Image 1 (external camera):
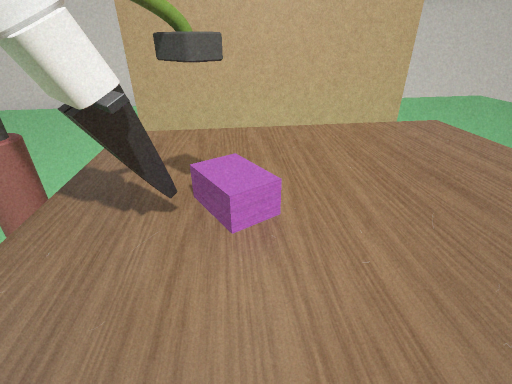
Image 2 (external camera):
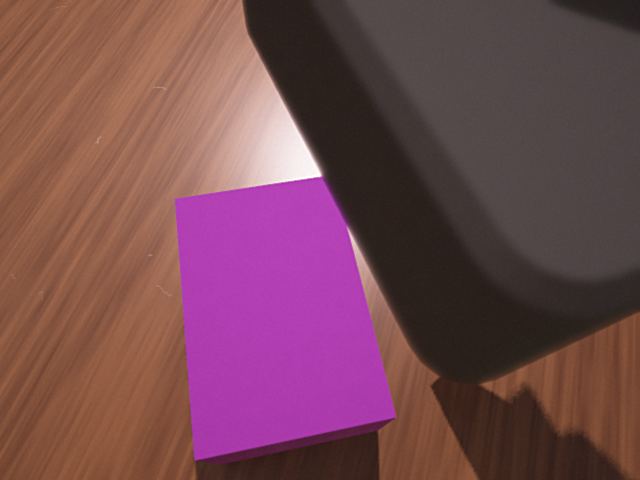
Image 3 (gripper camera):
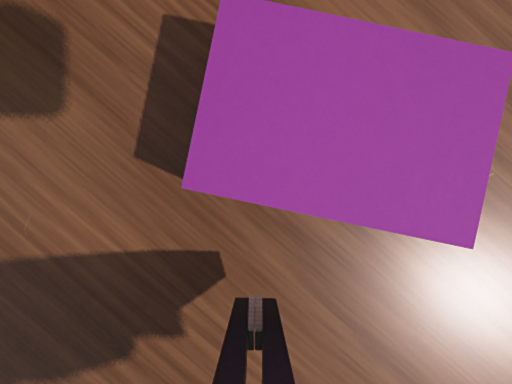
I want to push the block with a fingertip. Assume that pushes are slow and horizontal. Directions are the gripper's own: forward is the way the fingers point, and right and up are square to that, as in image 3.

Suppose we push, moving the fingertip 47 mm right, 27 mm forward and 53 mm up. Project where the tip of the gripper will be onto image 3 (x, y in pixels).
[390, 141]

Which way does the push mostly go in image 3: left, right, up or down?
up

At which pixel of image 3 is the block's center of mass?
[332, 132]

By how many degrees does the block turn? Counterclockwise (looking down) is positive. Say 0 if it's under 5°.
31

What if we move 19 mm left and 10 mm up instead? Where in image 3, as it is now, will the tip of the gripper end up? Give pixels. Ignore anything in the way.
[200, 283]
